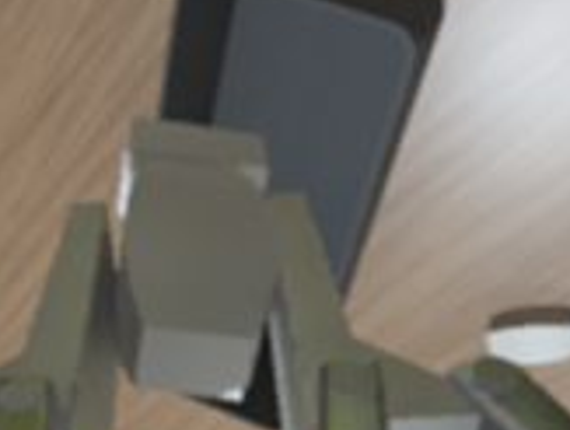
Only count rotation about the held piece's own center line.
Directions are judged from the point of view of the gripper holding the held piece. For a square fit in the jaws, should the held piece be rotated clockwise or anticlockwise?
anticlockwise
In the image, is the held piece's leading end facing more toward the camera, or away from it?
away
